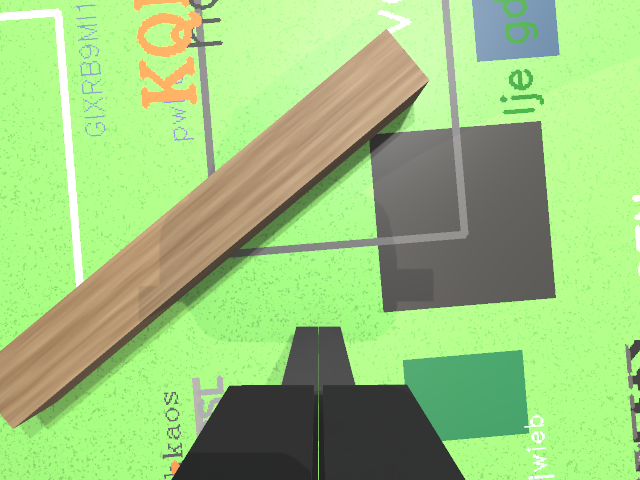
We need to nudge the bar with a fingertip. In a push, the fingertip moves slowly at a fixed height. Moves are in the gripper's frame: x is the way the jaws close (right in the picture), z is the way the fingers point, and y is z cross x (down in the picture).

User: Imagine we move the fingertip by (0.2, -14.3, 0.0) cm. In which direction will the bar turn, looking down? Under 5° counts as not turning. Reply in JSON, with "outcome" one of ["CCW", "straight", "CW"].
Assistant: {"outcome": "CCW"}

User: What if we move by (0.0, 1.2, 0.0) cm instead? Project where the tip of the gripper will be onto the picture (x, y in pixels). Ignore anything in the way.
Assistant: (318, 369)

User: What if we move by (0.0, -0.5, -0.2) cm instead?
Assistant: (318, 335)

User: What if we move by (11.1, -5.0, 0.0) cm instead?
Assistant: (548, 239)
